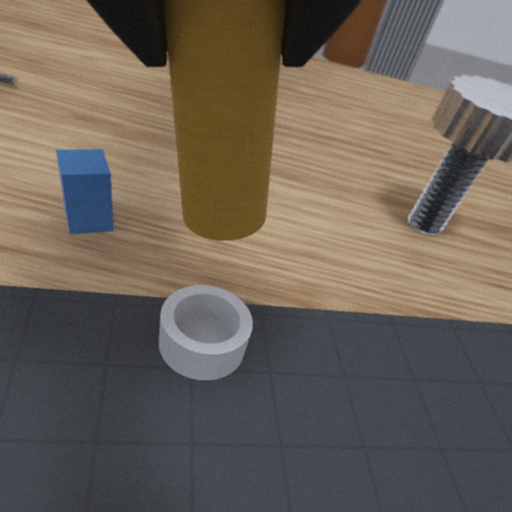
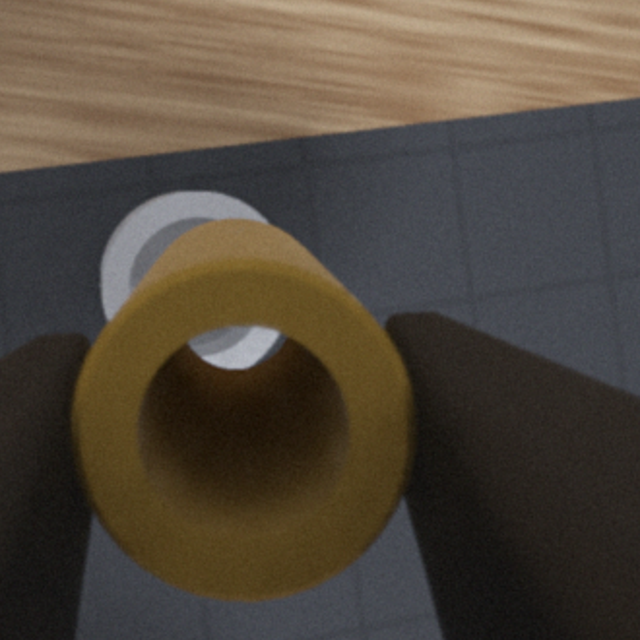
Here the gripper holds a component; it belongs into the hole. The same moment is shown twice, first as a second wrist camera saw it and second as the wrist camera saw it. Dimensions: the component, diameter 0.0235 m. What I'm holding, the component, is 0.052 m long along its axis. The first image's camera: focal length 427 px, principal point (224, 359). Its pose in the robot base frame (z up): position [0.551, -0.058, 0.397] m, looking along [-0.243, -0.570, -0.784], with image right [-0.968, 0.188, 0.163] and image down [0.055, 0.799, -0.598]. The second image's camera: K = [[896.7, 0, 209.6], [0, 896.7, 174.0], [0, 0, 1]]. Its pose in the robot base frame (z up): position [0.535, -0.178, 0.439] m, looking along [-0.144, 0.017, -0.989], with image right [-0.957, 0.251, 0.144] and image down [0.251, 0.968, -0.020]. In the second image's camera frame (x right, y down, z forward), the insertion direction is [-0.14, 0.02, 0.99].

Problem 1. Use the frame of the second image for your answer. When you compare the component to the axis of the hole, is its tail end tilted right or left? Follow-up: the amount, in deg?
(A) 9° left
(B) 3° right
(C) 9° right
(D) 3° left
A

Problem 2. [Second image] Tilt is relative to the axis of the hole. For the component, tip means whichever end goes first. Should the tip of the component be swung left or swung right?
It should be swung left.

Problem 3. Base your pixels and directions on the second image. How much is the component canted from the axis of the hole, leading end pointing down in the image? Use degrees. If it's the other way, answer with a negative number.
-1

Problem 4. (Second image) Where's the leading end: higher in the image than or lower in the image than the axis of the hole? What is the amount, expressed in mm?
1.2 mm higher

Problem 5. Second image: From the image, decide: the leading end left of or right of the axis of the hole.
left

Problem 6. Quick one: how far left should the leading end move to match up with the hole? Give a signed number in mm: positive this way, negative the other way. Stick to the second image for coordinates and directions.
-0.8
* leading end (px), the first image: (224, 214)
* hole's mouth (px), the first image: (207, 317)
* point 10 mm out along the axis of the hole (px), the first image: (211, 297)
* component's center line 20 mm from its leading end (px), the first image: (224, 142)
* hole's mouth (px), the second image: (198, 287)
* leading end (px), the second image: (235, 311)
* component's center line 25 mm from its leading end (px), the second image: (238, 351)
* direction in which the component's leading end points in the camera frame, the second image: [0.02, 0.00, 1.00]
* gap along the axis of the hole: 41.4 mm
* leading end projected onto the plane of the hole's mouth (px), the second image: (193, 279)
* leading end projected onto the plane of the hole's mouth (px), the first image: (205, 314)

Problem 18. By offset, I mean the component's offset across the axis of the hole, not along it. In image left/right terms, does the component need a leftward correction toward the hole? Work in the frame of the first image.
No
